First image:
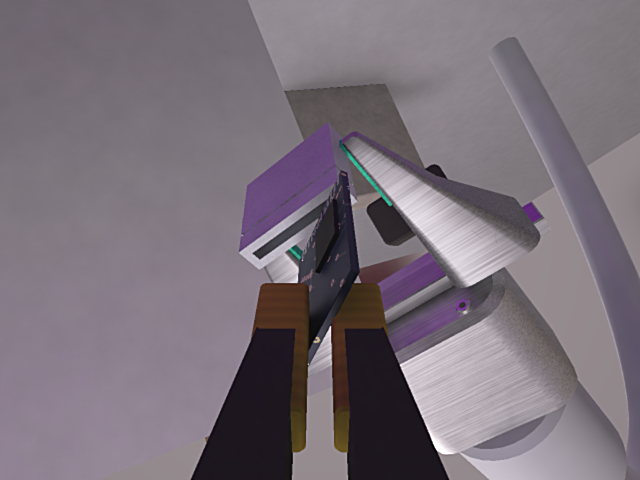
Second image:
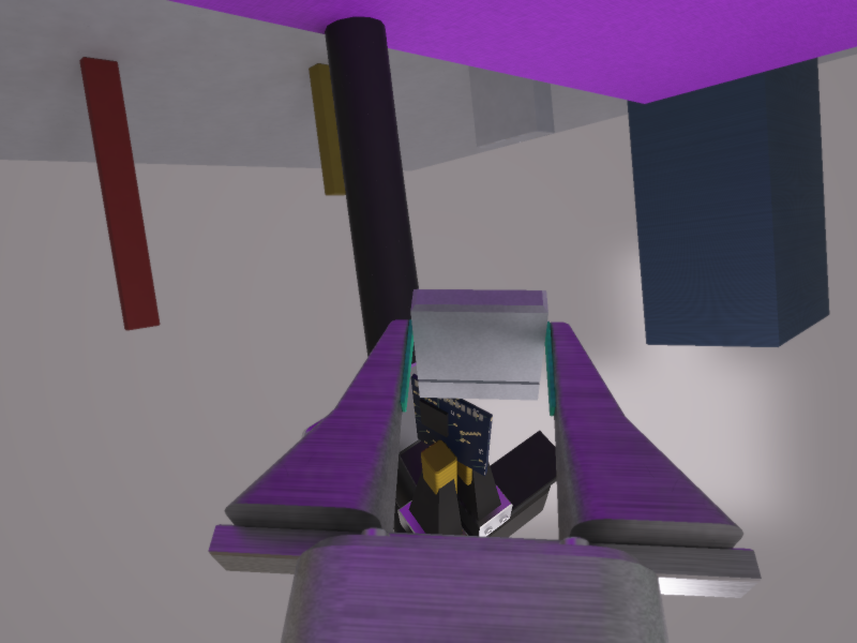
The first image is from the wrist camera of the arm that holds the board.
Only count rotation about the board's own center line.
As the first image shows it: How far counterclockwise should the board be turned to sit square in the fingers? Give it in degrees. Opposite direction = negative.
22

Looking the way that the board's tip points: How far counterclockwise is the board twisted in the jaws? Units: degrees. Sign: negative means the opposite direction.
-22

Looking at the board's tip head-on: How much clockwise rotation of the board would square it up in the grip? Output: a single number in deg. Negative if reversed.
22

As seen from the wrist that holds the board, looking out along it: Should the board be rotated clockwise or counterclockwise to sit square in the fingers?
Counterclockwise
